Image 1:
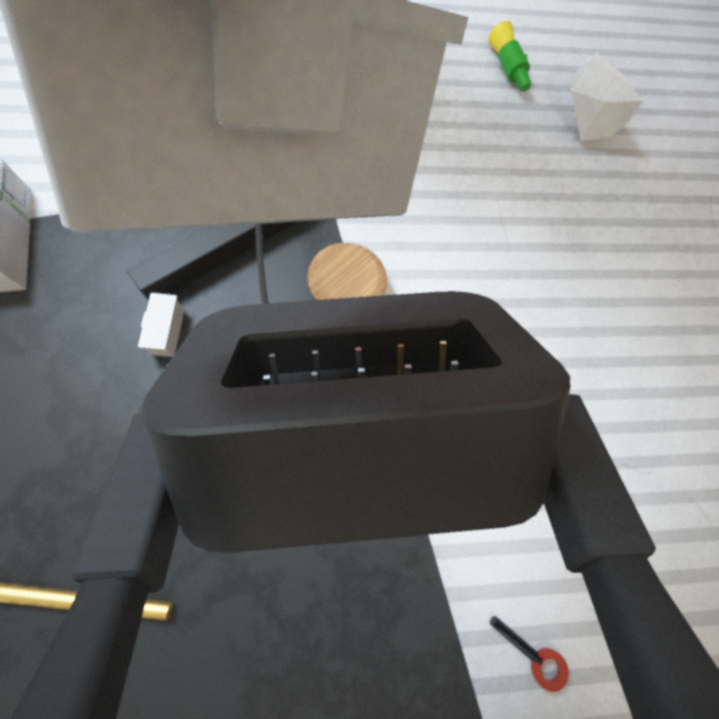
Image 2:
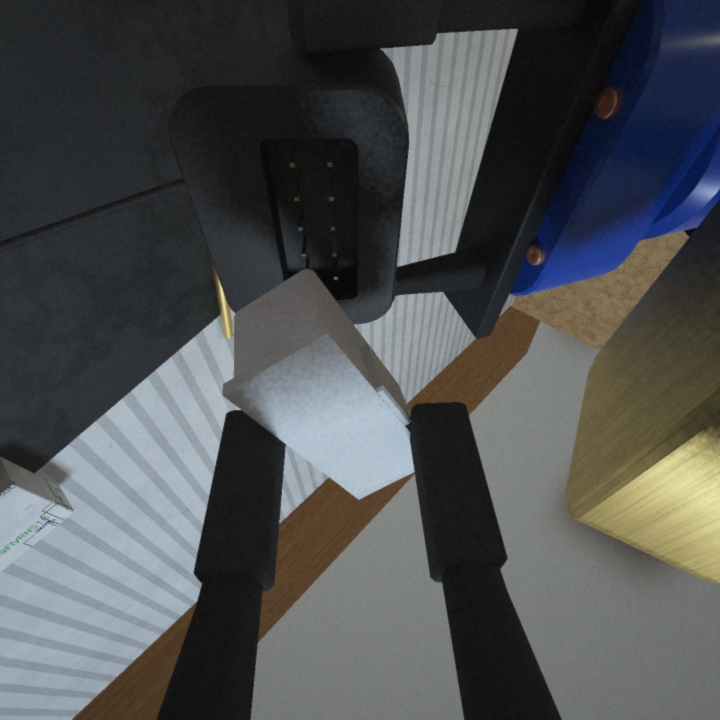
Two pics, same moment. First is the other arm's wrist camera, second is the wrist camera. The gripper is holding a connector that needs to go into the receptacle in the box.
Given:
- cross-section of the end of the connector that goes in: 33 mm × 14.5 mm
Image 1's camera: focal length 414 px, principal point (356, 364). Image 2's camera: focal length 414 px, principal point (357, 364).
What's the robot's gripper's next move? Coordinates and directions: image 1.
Tilt the connector's rear end 10.7° to the left and 11.9° away from the viewer, pivoting on its leading end. Roll it 27.9° clockwise, as seen from its rear end. Shift the connector 11 mm to the right and 1 mm away from the viewer. Then guide it straight in.
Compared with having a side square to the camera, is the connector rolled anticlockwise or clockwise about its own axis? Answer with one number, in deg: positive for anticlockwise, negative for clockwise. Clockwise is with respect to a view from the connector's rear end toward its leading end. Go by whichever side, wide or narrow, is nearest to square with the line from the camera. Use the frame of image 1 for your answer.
+19.5
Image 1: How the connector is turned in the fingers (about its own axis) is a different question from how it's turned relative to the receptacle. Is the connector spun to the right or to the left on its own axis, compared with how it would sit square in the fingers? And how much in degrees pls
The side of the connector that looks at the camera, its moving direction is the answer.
28.8° right
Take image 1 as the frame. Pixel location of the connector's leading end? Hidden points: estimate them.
(247, 196)
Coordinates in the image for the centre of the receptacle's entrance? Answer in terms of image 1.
(359, 348)
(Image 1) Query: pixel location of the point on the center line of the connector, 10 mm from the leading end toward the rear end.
(246, 82)
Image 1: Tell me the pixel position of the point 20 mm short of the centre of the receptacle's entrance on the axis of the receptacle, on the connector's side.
(350, 184)
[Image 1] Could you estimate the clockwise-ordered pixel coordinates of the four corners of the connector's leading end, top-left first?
(52, 172), (347, 174), (411, 216), (64, 235)
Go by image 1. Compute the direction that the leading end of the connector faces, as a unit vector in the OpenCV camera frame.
[-0.16, 0.77, 0.62]
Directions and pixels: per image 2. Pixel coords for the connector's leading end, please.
(326, 356)
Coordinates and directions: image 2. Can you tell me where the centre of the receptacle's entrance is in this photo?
(316, 233)
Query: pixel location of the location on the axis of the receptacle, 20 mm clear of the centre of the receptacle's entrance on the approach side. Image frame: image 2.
(311, 315)
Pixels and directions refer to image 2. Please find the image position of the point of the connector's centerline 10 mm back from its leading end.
(336, 396)
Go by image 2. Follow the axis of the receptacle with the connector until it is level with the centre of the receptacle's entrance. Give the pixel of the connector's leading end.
(328, 279)
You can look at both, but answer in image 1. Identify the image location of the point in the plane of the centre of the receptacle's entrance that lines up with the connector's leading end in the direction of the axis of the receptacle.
(274, 361)
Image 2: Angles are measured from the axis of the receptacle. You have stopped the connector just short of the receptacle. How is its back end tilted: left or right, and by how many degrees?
Right, 9.8°
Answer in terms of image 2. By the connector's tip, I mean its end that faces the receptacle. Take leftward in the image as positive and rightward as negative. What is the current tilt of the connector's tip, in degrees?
9.8°
